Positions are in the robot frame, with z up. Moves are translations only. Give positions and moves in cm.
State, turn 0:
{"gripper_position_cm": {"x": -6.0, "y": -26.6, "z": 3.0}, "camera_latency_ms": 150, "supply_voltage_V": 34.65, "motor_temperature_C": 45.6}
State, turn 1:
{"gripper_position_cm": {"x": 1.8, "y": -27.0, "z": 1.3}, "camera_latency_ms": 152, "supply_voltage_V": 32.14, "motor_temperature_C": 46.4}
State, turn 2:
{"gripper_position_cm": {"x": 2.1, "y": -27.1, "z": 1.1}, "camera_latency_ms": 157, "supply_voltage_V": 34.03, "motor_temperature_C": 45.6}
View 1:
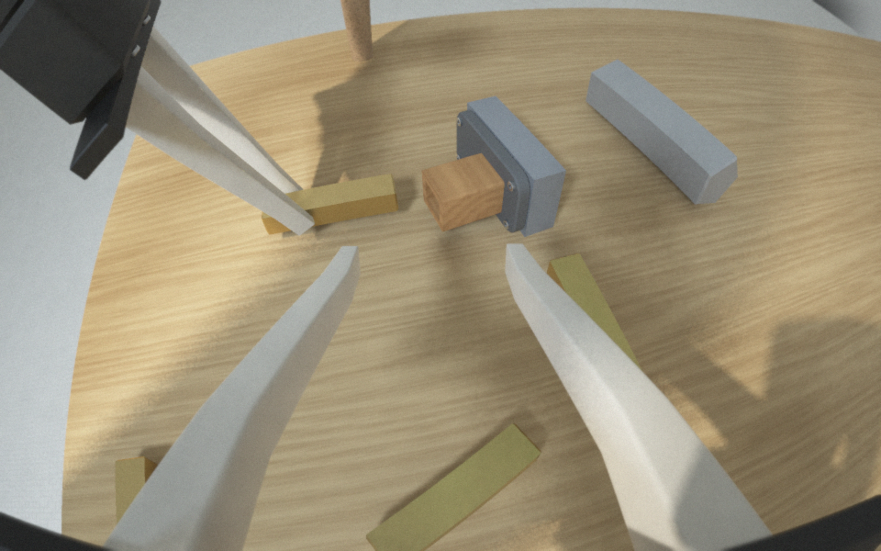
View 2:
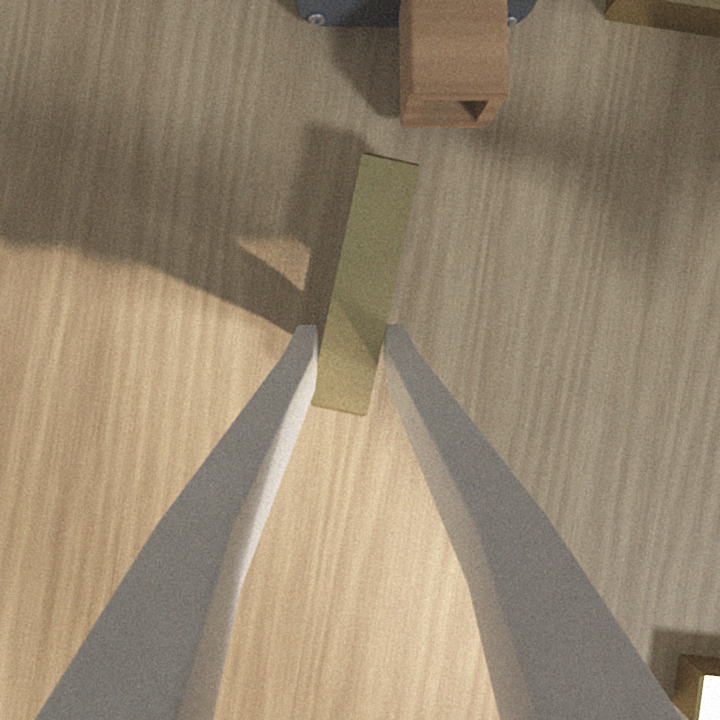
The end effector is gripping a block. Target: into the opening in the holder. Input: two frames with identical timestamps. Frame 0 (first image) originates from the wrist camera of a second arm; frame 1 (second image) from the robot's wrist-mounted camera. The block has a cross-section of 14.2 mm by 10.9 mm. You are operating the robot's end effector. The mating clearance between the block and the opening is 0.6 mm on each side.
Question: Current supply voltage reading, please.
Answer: 34.03 V
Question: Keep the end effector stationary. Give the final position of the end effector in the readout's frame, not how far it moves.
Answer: {"x": 2.1, "y": -27.1, "z": 1.1}
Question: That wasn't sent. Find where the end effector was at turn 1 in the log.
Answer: {"x": 1.8, "y": -27.0, "z": 1.3}
